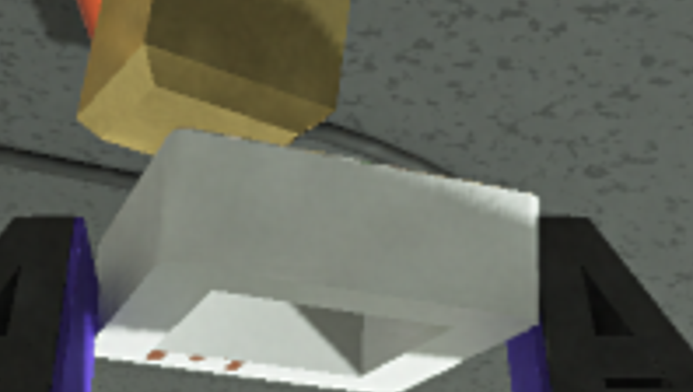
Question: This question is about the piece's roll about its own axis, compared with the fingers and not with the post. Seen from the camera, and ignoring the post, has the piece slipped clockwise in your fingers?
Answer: Yes

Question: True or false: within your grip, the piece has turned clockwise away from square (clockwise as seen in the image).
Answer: True

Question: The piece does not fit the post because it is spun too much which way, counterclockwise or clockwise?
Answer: counterclockwise

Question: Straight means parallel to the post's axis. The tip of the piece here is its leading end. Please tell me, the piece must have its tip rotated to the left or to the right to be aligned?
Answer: To the right.

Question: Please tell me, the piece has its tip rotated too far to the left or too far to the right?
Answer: Too far to the left.

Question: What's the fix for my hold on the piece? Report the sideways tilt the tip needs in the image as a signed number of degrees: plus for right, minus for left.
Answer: 4°

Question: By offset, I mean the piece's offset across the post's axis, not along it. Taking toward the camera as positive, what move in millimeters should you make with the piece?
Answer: -1.8 mm

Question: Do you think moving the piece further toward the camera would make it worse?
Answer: Yes

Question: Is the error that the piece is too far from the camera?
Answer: No

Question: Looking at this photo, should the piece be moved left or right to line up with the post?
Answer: It should be moved left.

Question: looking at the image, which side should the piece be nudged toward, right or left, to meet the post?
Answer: left

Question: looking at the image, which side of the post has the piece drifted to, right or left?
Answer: right
